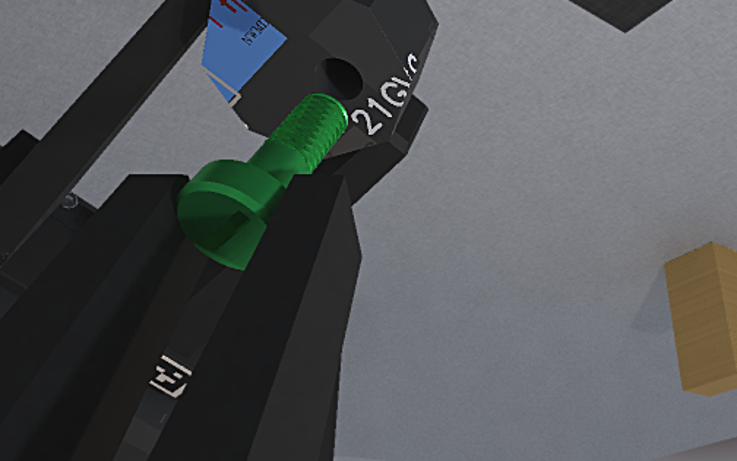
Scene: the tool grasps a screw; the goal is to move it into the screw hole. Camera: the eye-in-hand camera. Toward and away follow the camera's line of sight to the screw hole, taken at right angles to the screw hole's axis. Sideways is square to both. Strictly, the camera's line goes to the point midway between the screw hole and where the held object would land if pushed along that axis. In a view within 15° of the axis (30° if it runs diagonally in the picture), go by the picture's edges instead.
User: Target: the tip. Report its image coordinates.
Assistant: [325, 112]
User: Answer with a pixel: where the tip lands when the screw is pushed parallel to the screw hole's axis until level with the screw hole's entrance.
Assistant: [356, 64]
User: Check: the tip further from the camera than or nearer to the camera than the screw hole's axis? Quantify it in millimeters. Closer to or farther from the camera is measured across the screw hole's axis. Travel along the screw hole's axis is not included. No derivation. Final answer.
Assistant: Nearer, 4.8 mm
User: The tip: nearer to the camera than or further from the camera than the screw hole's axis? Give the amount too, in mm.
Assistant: Nearer, 4.8 mm
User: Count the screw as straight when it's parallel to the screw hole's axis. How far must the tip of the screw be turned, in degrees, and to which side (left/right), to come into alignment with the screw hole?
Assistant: 5.6 degrees, left
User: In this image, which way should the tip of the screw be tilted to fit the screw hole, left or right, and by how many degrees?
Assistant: Left, 5.6 degrees
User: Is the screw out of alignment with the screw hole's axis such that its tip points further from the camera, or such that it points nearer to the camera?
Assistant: Nearer
